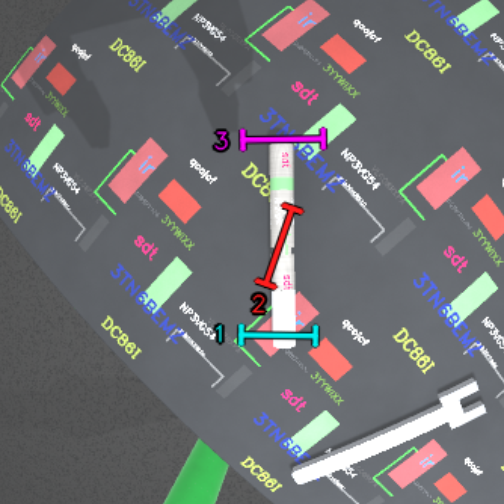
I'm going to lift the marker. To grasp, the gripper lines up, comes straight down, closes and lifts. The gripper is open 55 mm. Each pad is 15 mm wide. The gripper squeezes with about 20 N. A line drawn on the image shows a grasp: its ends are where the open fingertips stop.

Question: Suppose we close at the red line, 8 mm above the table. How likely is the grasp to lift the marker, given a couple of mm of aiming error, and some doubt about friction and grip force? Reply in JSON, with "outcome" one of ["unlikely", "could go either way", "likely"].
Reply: {"outcome": "unlikely"}
